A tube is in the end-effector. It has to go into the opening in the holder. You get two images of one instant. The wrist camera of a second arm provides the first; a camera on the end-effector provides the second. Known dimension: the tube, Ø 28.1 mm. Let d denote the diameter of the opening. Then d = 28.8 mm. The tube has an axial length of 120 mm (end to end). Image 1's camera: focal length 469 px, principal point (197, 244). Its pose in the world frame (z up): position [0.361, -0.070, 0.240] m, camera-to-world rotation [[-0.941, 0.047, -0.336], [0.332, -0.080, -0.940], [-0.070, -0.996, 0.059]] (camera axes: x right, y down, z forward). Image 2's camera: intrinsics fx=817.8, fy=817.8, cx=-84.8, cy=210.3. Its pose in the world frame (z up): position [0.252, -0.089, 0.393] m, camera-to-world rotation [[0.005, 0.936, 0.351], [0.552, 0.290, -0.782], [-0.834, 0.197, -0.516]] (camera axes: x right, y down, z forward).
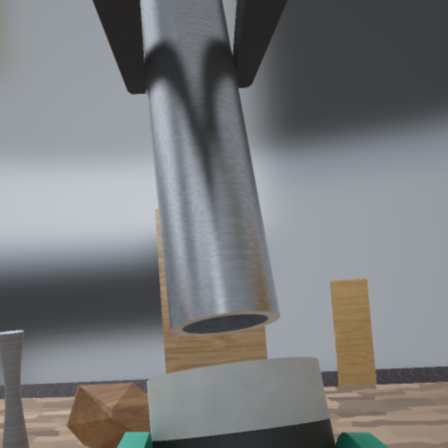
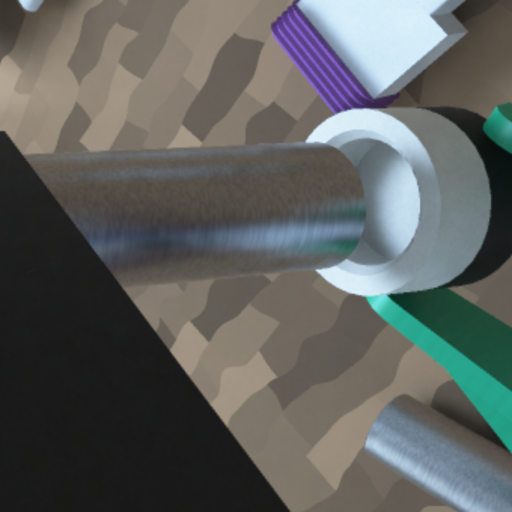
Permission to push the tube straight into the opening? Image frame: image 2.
Yes. It's lined up and straight, so guide it straight in.
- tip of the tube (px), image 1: (225, 324)
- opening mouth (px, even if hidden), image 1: (232, 371)
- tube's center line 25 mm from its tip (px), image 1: (212, 234)
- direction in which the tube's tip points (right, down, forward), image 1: [0.12, 0.93, -0.35]
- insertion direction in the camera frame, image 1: [0.12, 0.93, -0.35]
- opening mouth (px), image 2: (357, 202)
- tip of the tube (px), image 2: (314, 205)
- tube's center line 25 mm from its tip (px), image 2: (217, 212)
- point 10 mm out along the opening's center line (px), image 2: (320, 205)
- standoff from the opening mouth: 11.7 mm
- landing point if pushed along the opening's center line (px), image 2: (357, 202)
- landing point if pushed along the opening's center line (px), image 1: (232, 371)
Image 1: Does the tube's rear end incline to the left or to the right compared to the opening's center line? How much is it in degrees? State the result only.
0.0°
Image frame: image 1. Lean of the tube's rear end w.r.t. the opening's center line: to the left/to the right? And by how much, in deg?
0.0°
